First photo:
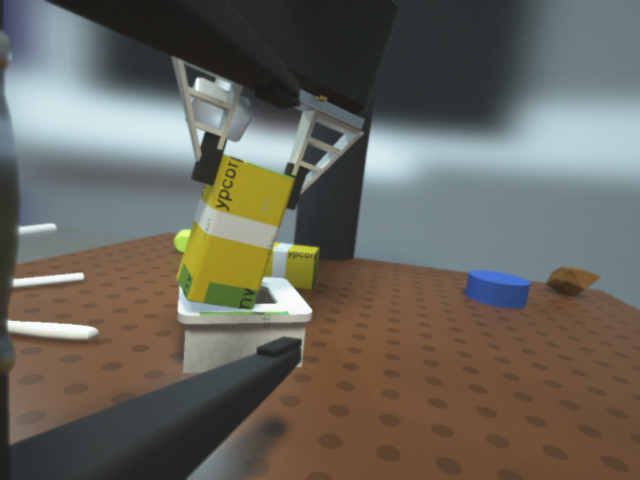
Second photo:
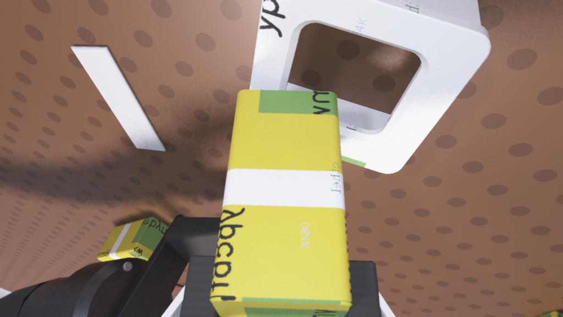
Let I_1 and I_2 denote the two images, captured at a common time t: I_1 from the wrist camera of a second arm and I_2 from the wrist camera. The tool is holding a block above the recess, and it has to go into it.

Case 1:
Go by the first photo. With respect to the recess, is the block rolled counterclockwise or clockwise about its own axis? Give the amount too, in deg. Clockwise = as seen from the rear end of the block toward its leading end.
9.7° counterclockwise
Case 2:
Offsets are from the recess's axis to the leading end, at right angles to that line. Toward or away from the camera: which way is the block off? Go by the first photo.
Toward the camera
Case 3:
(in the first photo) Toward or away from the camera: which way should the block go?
Away from the camera
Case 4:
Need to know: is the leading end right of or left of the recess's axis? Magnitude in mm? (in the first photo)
12.7 mm left
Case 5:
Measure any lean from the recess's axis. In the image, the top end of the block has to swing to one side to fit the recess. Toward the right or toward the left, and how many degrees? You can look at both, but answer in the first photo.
Toward the left, 13.0°
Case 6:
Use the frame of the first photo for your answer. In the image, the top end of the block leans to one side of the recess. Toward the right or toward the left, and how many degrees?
Toward the right, 13.0°
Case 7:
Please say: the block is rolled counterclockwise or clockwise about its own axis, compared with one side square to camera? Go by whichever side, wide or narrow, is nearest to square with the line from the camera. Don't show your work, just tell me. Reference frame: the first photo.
counterclockwise
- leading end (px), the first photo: (213, 293)
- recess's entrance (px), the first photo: (239, 291)
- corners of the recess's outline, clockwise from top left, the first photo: (202, 281), (268, 282), (281, 302), (205, 302)
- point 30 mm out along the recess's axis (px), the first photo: (244, 235)
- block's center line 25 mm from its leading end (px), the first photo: (229, 244)
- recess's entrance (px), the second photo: (344, 89)
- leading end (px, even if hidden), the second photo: (286, 122)
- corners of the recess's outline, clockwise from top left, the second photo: (301, 21), (428, 61), (378, 142), (279, 111)
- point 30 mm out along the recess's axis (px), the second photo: (328, 162)
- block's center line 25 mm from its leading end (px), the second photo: (284, 183)
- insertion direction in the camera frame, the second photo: [0.25, -0.76, 0.60]
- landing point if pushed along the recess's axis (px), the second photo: (289, 113)
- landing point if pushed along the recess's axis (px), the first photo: (213, 302)
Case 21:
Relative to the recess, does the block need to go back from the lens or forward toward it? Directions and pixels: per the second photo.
Forward toward the lens, 17.2 mm.
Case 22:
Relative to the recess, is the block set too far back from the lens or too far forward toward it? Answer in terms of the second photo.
Too far back from the lens, 17.2 mm.
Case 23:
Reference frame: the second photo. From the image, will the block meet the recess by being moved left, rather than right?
No
